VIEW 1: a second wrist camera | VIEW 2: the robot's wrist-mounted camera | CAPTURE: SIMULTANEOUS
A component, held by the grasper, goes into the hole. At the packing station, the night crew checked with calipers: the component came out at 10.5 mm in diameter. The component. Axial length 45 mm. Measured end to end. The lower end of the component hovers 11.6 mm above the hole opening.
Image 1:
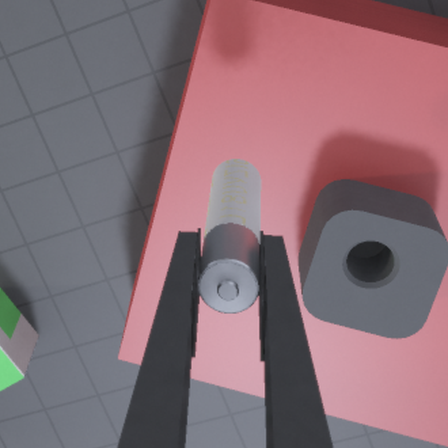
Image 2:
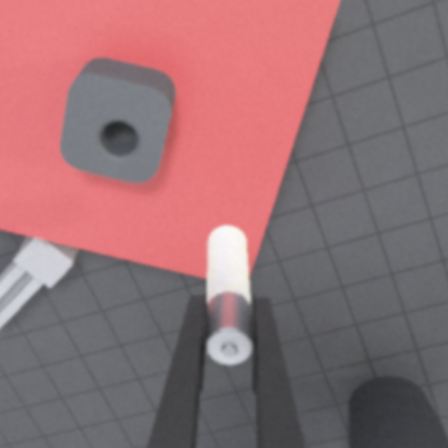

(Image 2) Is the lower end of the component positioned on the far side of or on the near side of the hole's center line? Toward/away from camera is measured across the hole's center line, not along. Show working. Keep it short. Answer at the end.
Image 2: tip at (227, 241), hole at (118, 140)
Image 1: tip at (236, 180), hole at (371, 264)
Let g be the gap along the axis, d the offset away from image 2's camera, and s the offset to the right in image 2
s ≈ 35.6 mm
In image 2 it looks 14.7 mm out along the axis: 0.42 g + 0.88 d - 0.2 s = 14.7
In image 1 it looks -22.7 mm out along the axis: 0.51 g - 0.76 d - 0.4 s = -22.7
Solving: g = 11.9 mm, d = 19.1 mm
=> far side

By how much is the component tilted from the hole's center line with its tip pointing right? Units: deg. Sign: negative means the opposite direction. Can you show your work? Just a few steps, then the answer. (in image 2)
Tip at (227, 241)
30 mm back along its center line: (228, 308)
If it were straight, that would be at (225, 307)
The difference has a component of 3.7 px right
At about 4.17 px/mm, that's 3.7 / 4.17 = 0.9 mm
Its tail end leans asin(0.9 / 30) = 2° that way, so its tip points left
=> -2

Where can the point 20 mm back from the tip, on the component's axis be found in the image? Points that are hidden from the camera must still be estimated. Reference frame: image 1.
(233, 222)

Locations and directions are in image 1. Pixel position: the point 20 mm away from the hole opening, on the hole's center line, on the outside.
(384, 312)

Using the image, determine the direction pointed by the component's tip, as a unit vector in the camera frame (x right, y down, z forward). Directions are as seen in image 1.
[0.15, -0.29, 0.95]

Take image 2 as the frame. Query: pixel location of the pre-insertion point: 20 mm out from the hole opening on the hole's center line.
(106, 170)

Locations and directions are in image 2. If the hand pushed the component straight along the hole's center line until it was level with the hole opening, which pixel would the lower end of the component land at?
(227, 221)

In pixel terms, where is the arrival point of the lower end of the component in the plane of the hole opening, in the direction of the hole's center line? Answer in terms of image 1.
(236, 159)

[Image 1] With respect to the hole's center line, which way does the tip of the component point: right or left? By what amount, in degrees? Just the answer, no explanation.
right, 1 deg

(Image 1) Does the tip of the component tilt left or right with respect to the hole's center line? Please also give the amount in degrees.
right, 1 deg
